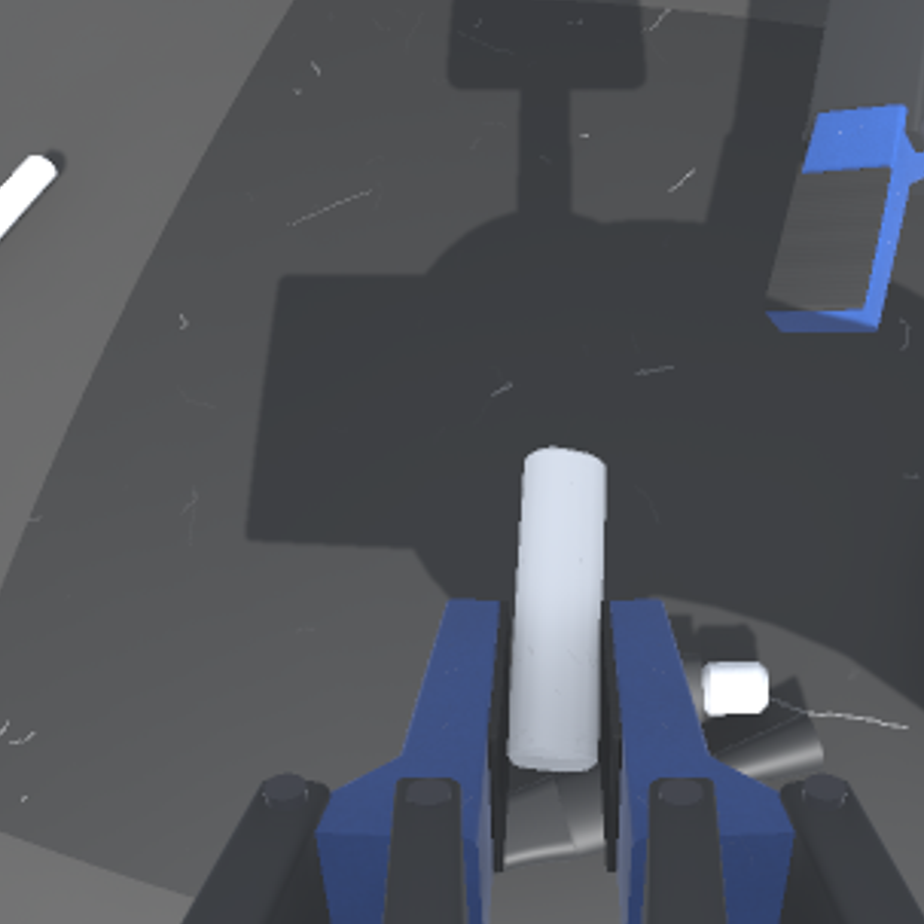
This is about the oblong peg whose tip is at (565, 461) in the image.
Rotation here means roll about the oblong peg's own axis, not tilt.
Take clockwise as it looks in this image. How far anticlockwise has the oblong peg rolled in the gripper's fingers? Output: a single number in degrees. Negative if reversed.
-17
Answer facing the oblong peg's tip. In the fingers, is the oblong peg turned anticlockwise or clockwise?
Anticlockwise
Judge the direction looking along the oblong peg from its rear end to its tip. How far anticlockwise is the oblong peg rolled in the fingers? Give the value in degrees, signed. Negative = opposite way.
-17
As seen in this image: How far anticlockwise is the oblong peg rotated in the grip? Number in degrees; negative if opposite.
-17
